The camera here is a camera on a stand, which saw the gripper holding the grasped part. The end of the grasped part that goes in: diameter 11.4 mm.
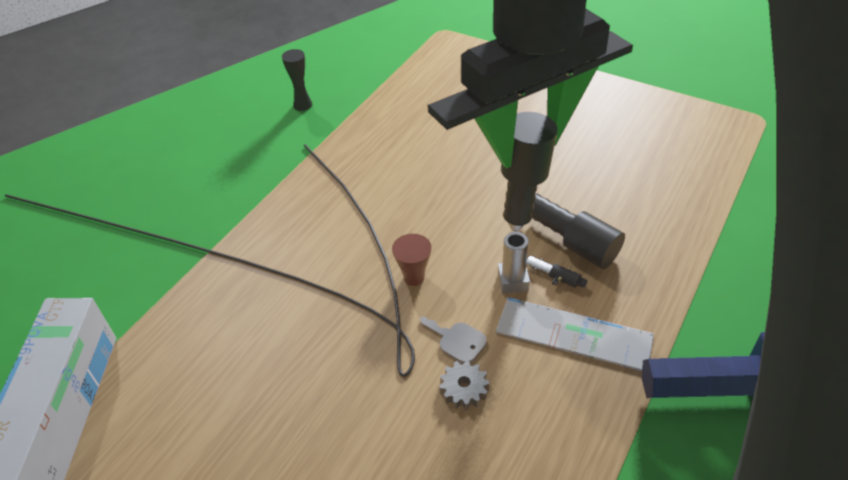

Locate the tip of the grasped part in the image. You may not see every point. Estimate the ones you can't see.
[515, 228]
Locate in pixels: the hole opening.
[516, 240]
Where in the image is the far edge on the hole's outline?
[516, 234]
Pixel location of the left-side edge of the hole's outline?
[507, 239]
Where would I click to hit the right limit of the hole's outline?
[524, 241]
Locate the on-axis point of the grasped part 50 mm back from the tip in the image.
[524, 174]
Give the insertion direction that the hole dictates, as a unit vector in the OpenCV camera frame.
[0.04, 0.69, 0.72]
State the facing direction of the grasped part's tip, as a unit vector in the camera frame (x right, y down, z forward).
[-0.02, 0.69, 0.72]
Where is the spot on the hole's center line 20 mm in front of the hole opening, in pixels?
[517, 220]
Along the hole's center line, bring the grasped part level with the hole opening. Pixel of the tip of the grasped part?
[514, 238]
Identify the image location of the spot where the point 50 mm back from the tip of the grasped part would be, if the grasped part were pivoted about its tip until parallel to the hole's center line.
[519, 174]
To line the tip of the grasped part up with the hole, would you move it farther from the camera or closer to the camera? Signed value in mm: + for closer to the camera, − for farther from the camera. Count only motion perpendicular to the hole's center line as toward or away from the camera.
1.7
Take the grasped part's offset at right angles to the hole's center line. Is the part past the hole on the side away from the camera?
Yes
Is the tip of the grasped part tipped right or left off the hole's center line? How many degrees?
Left, 3.7°
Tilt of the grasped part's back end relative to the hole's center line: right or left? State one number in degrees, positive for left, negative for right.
-3.7
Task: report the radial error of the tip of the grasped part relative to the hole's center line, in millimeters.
2.0 mm
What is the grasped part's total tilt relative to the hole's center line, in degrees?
3.8°
